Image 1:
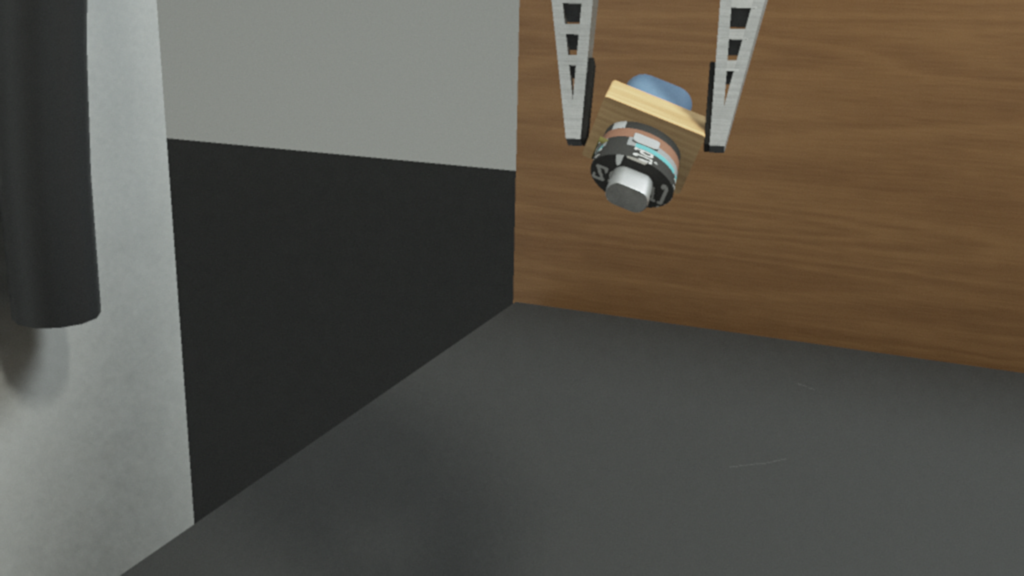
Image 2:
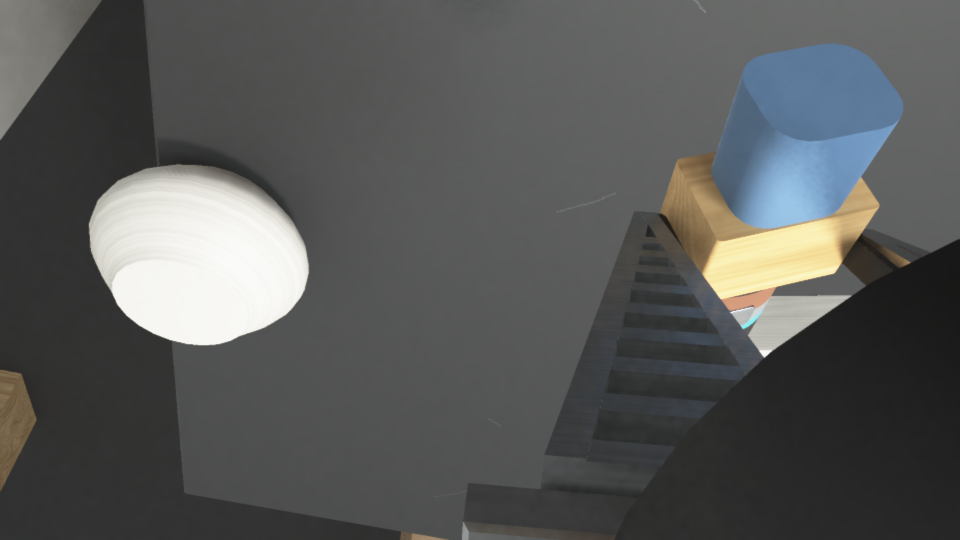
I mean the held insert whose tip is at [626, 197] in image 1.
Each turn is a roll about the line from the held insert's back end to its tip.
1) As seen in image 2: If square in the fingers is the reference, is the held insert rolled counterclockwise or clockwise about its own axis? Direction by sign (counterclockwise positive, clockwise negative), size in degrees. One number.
+20
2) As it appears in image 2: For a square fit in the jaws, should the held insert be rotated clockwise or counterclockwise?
Clockwise
